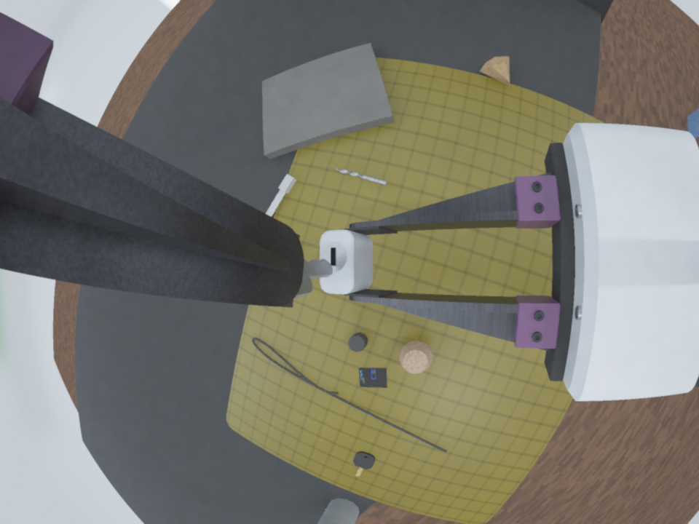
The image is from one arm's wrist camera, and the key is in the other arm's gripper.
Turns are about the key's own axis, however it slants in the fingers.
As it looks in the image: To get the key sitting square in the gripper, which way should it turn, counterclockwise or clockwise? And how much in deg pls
Clockwise, 28°
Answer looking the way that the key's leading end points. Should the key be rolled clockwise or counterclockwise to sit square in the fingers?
Clockwise
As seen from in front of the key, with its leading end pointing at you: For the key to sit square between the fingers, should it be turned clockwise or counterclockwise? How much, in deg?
Counterclockwise, 28°
